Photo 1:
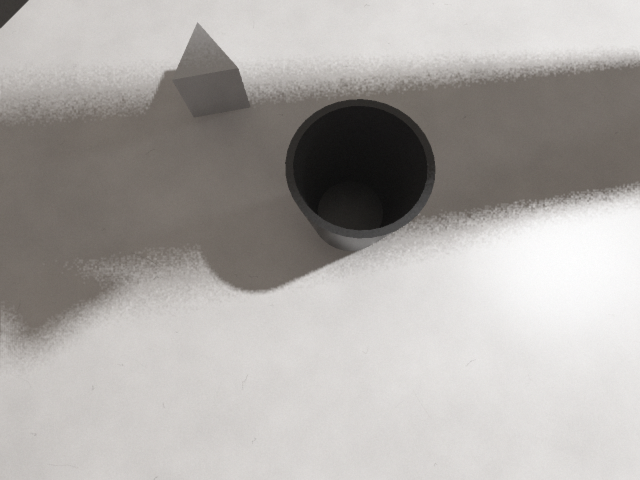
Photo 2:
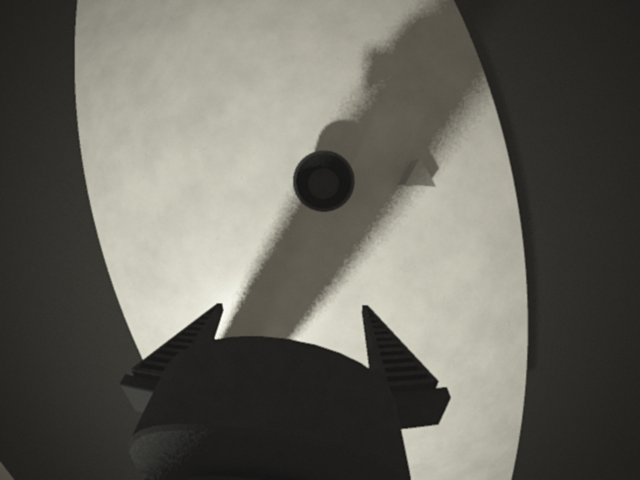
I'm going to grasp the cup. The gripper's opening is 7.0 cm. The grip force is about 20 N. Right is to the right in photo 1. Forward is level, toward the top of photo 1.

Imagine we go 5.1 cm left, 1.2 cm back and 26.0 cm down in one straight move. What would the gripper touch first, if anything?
The cup
